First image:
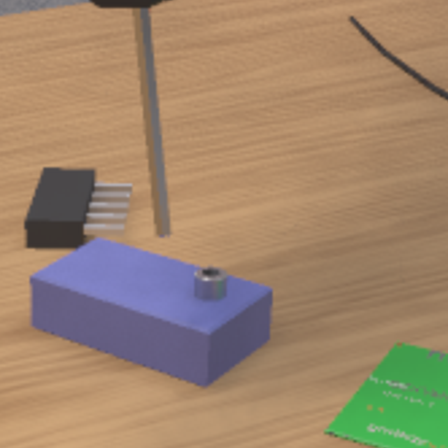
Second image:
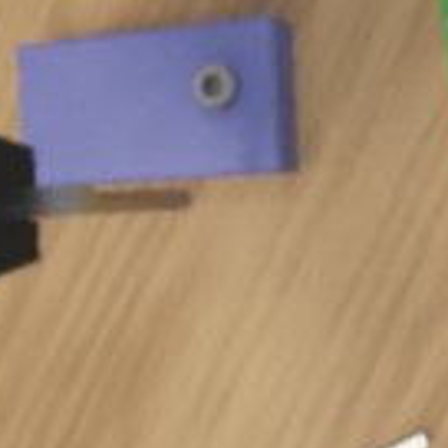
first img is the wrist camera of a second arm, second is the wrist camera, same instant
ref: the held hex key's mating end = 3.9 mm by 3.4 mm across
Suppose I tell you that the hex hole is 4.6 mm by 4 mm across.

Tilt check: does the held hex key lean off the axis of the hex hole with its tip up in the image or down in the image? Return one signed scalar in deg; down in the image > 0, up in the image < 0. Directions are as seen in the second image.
-1
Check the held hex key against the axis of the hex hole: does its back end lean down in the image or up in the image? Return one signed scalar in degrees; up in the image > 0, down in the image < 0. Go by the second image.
-1
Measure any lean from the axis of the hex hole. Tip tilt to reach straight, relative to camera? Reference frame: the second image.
9° away from the camera.
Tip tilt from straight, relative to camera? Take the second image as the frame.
9° toward the camera.
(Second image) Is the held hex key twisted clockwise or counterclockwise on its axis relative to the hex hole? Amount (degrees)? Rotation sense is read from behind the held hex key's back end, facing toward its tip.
Hard to tell from this view: somewhere between 31 deg clockwise and 6 deg counterclockwise. I'd look again from closer, or from another side.
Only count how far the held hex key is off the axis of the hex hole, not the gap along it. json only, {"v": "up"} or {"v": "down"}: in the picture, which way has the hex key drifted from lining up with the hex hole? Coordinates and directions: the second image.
{"v": "down"}
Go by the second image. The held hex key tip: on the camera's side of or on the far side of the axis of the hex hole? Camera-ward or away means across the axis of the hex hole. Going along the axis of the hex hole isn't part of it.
camera's side
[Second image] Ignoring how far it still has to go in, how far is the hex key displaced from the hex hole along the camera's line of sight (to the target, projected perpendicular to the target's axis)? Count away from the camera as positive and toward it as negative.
-2.6 mm
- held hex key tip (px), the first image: (163, 234)
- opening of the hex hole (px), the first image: (211, 272)
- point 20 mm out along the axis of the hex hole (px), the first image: (215, 194)
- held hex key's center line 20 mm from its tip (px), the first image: (154, 147)
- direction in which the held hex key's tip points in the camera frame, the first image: [0.15, 0.89, 0.43]
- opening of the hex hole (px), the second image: (212, 85)
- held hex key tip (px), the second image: (183, 199)
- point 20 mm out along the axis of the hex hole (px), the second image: (174, 76)
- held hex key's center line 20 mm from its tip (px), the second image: (120, 201)
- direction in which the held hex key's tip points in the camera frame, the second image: [0.54, -0.05, 0.84]
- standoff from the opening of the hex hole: 17.1 mm
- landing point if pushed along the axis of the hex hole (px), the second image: (214, 197)
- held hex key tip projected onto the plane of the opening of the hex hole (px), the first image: (161, 303)
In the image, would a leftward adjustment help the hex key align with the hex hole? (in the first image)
No
